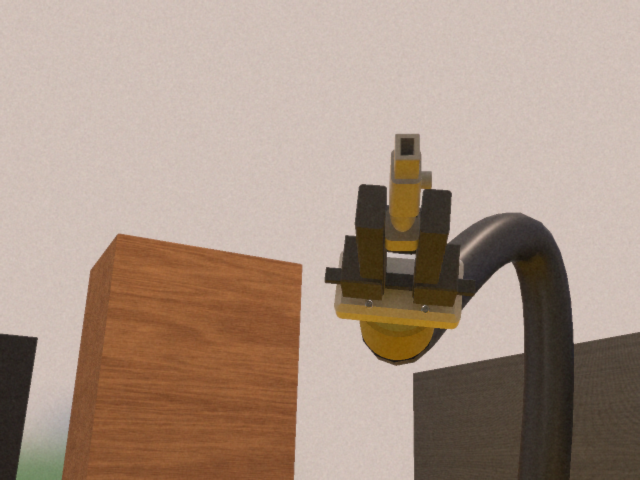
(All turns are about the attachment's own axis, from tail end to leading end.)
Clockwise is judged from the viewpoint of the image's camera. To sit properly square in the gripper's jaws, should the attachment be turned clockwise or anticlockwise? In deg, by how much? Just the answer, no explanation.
Clockwise, 5.0 degrees
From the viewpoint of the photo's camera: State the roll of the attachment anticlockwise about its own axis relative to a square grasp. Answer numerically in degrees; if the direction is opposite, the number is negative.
5.0
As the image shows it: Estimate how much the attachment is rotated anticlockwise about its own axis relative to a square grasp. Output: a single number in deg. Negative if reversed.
5.0
